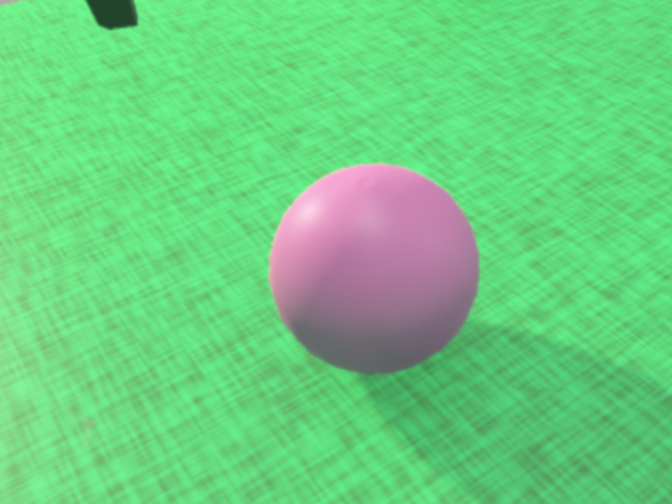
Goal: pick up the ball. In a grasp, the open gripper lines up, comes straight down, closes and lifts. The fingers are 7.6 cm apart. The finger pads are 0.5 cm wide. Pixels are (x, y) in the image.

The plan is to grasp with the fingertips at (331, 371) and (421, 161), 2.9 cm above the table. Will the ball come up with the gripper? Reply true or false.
true
